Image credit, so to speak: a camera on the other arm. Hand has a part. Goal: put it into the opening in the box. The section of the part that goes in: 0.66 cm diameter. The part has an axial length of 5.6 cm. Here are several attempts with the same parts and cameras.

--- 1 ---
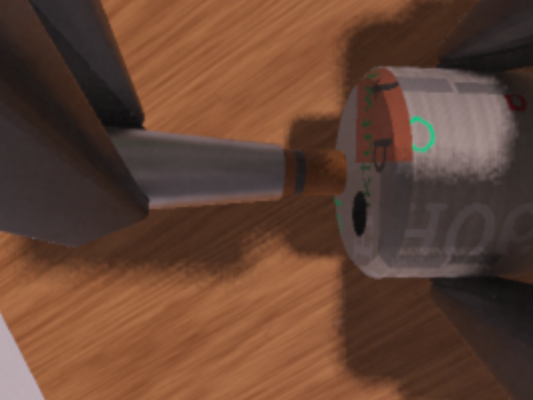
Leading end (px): (340, 172)
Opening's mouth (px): (359, 213)

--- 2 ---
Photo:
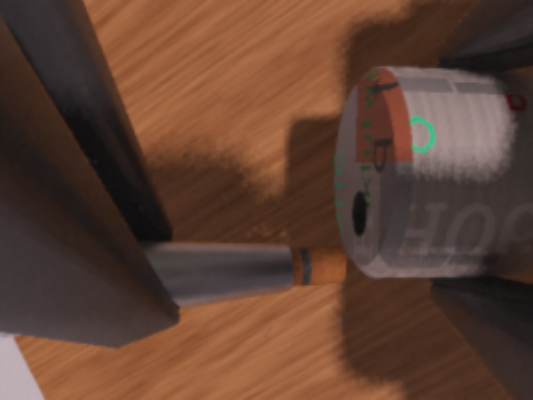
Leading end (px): (339, 263)
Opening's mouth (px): (359, 213)

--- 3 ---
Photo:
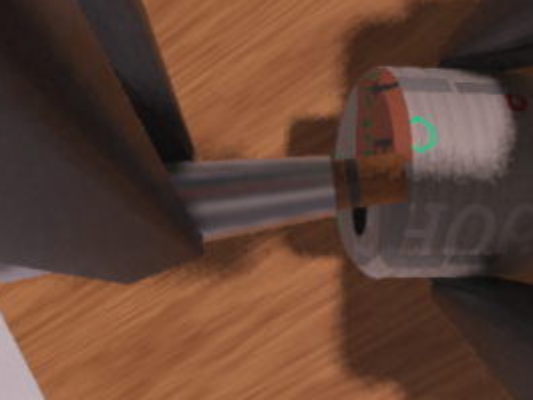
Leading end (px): (403, 176)
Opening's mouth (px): (359, 213)

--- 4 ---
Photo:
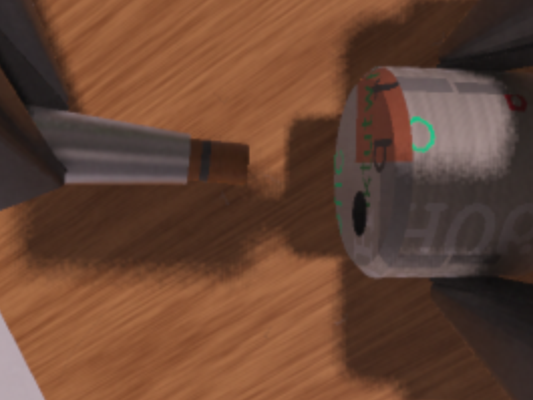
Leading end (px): (246, 164)
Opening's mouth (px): (359, 213)

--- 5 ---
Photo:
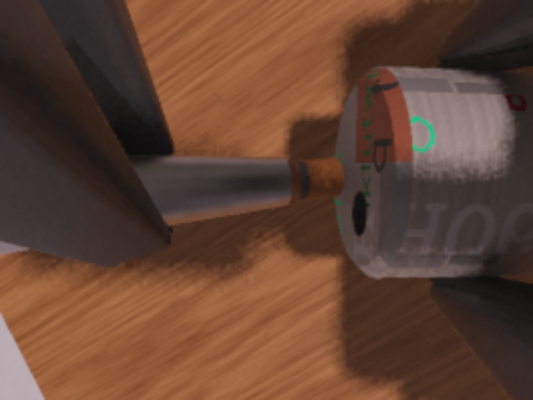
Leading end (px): (337, 177)
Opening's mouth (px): (359, 213)

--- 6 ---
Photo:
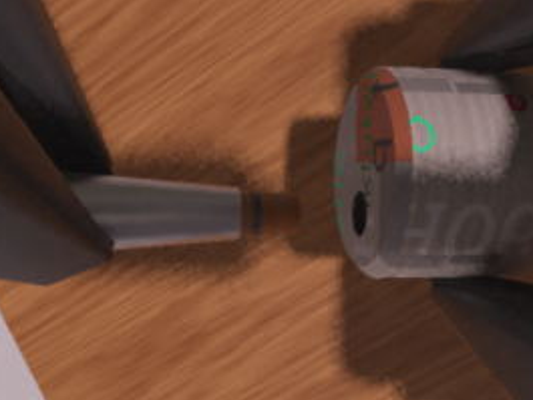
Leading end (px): (296, 213)
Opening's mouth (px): (359, 213)

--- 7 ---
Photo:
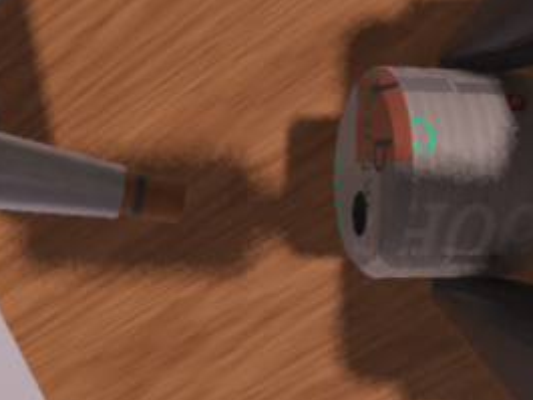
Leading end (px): (180, 202)
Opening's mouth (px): (359, 213)

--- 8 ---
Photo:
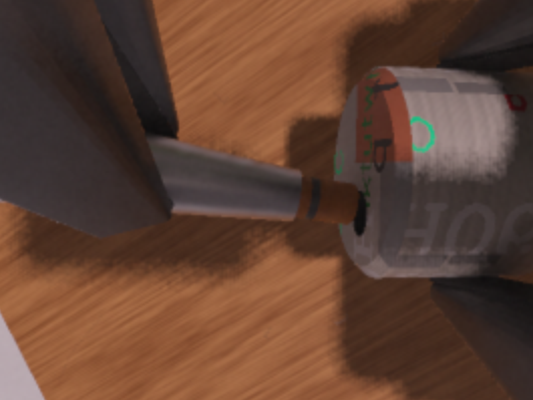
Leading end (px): (351, 204)
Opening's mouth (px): (359, 213)
